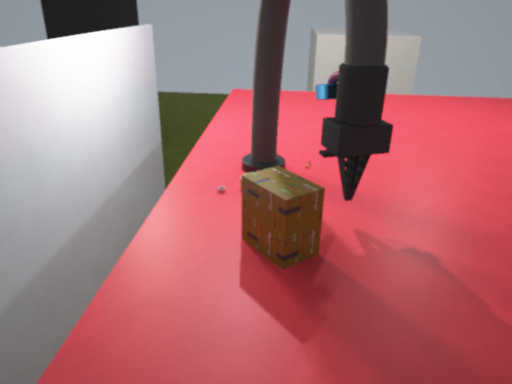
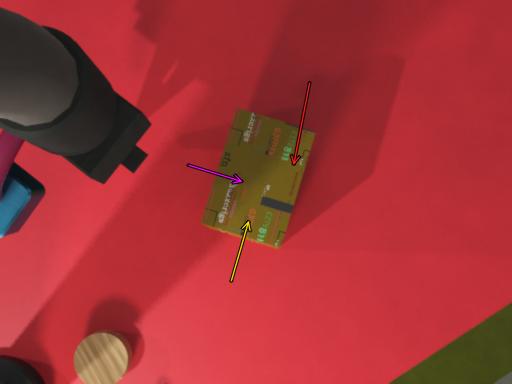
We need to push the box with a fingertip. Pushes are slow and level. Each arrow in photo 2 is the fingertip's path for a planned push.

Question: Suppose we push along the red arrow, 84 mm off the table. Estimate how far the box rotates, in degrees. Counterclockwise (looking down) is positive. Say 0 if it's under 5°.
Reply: -22
